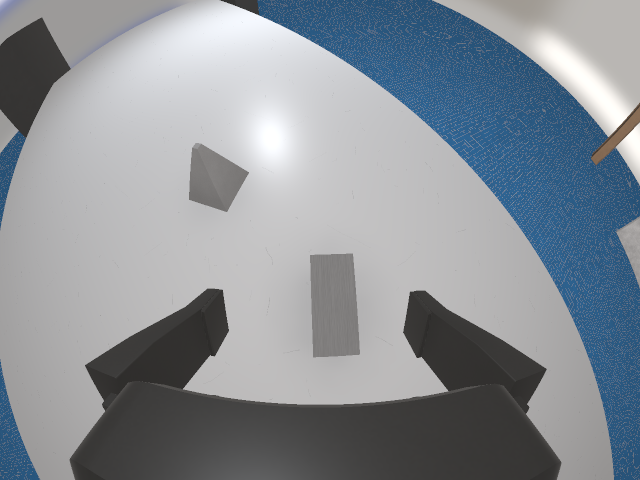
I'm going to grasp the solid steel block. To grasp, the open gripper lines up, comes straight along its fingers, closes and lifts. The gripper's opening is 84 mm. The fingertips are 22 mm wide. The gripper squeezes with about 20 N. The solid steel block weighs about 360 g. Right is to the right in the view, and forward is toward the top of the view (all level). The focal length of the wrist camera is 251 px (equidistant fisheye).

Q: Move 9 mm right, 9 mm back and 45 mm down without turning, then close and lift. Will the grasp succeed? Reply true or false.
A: true

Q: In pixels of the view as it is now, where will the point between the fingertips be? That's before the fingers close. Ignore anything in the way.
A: (330, 336)

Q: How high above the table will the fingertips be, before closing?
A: 11 mm

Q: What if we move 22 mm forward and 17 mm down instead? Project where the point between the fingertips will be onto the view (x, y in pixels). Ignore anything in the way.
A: (316, 277)

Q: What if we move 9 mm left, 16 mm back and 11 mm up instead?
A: (294, 351)

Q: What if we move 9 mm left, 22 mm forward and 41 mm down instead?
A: (302, 284)

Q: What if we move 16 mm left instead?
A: (280, 314)
